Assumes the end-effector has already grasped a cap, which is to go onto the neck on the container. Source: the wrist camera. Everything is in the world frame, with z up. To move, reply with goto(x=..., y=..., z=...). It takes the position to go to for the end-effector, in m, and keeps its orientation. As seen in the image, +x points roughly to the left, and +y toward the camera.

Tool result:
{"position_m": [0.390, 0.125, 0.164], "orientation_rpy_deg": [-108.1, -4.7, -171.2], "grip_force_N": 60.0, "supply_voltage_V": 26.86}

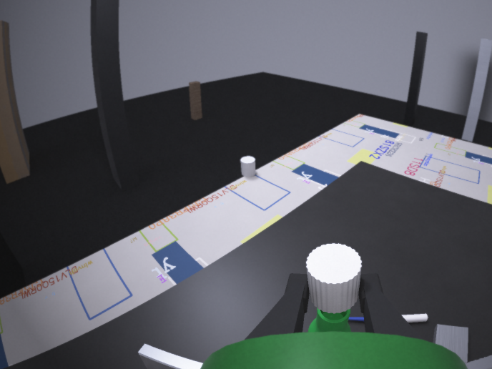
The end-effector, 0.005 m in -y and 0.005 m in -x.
goto(x=0.385, y=0.120, z=0.164)
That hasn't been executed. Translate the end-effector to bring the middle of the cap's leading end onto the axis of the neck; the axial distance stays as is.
goto(x=0.389, y=0.124, z=0.164)
